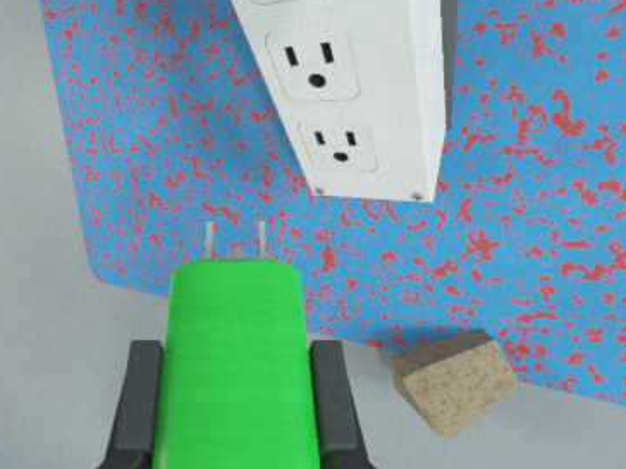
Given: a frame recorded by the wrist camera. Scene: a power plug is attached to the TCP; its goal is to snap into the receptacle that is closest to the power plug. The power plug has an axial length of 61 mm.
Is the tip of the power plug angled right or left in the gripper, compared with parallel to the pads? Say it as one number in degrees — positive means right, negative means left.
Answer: -0.2
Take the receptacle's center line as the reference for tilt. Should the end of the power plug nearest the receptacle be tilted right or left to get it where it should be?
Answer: right
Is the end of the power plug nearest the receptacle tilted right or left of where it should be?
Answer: left
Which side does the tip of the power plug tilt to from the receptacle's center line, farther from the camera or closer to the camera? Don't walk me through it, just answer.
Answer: farther
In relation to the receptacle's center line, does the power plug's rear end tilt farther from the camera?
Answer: no
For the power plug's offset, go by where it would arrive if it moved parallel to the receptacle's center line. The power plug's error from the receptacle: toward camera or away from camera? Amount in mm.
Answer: Toward camera, 2.8 mm.
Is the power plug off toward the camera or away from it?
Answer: toward
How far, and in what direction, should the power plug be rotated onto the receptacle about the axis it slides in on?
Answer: 21.8 degrees counterclockwise
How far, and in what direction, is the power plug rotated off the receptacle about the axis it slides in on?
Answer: 21.8 degrees clockwise
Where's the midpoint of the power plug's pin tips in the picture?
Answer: (235, 238)
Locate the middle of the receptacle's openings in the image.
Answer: (312, 67)
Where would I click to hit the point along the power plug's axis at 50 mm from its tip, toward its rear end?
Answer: (236, 455)
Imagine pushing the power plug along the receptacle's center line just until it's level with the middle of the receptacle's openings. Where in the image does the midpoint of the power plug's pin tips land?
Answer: (309, 59)
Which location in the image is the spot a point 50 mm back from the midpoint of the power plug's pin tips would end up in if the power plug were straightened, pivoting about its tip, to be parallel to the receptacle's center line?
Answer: (152, 441)
